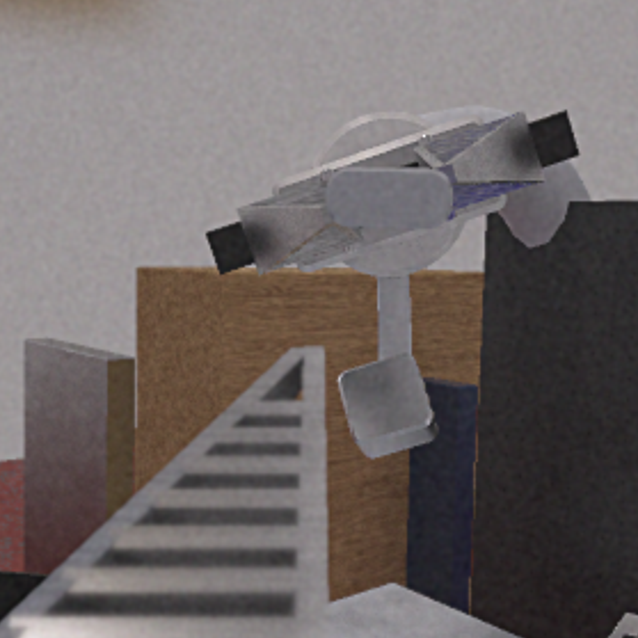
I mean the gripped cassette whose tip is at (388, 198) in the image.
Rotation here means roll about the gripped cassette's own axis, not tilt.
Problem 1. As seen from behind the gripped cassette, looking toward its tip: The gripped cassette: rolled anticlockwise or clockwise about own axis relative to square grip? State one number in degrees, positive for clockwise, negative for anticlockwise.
-20
